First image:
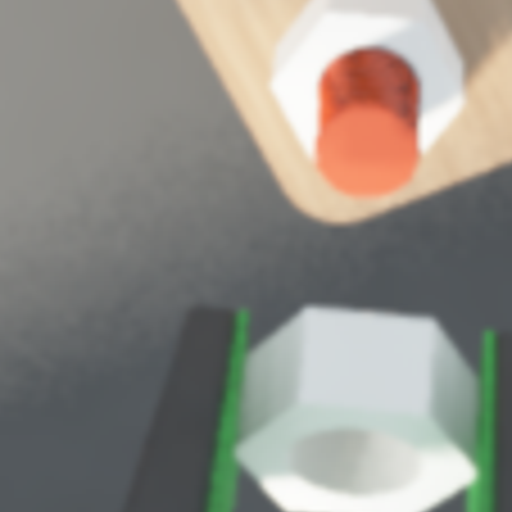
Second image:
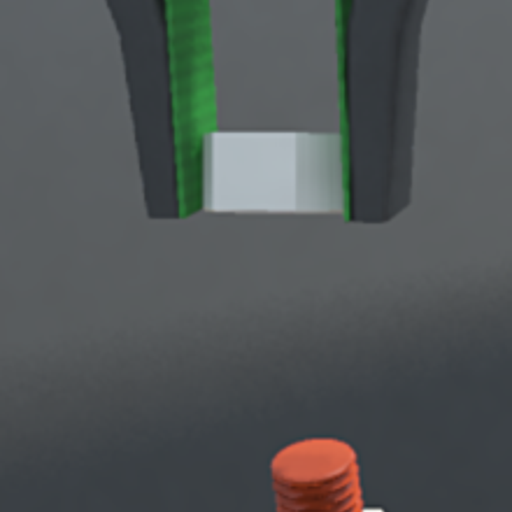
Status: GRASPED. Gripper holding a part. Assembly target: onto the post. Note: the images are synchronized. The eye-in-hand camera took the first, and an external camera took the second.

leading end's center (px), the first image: [361, 369]
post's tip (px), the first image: [367, 154]
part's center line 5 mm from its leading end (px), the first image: [357, 424]
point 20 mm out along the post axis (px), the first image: [364, 276]
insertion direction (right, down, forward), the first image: [0.02, -0.43, 0.90]
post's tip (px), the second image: [312, 458]
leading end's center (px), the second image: [280, 211]
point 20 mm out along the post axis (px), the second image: [288, 302]
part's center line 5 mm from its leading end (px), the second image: [280, 166]
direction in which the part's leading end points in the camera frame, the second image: [-0.01, 1.00, 0.04]
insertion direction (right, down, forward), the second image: [0.08, 0.92, 0.39]
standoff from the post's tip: 30 mm
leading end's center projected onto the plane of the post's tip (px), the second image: [317, 450]
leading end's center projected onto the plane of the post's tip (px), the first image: [365, 171]
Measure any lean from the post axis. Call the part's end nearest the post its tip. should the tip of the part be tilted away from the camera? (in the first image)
yes
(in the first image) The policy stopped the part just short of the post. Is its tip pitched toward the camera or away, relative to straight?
Its tip is pitched toward the camera.
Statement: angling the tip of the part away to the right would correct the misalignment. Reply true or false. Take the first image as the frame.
false
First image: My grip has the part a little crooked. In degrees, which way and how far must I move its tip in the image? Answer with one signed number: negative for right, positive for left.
2.6°
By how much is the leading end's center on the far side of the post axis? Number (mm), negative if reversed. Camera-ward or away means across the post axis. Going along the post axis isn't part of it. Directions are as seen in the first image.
2
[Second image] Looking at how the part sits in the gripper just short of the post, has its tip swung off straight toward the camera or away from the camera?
Its tip has swung 19.1° toward the camera.
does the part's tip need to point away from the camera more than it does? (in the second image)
yes
